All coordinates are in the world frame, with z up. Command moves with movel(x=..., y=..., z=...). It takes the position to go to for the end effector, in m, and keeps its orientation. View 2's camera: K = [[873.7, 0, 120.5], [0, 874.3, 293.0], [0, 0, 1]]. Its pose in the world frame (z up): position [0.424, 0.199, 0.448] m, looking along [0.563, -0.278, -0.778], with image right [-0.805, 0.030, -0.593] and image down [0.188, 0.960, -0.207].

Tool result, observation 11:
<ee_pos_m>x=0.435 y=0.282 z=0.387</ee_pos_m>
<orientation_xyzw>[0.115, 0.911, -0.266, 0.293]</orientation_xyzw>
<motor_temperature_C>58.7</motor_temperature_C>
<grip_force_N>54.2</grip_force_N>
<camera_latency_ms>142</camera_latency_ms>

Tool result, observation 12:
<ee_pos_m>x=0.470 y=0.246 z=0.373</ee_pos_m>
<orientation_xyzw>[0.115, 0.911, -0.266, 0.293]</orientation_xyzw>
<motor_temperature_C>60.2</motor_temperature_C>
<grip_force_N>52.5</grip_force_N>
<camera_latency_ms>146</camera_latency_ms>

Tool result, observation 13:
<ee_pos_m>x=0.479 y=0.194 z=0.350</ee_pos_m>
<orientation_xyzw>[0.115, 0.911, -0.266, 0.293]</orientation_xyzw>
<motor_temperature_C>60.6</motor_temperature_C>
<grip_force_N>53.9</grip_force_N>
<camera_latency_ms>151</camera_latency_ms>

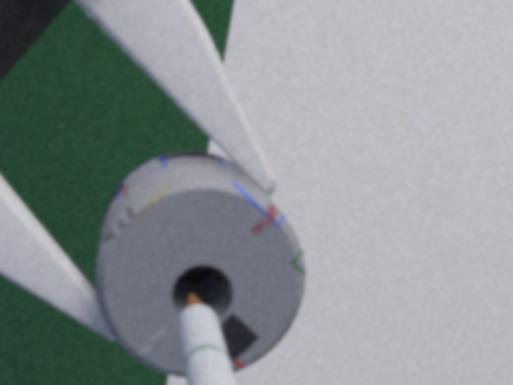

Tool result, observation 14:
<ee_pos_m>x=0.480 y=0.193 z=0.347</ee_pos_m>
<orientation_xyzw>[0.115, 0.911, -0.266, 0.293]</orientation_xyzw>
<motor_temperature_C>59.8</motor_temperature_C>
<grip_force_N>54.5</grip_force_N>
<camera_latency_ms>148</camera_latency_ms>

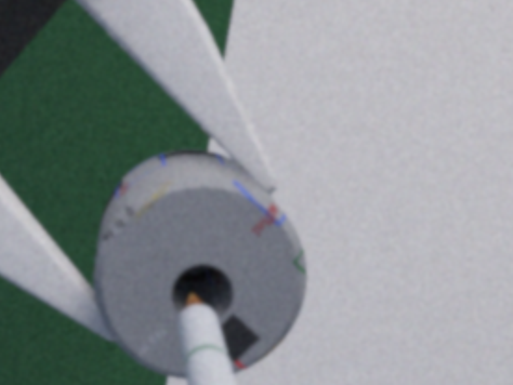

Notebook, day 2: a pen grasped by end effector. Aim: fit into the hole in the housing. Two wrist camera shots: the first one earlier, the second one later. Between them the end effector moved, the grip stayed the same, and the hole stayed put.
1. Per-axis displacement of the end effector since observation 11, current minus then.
x=0.045 y=-0.089 z=-0.040
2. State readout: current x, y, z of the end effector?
x=0.480 y=0.193 z=0.347
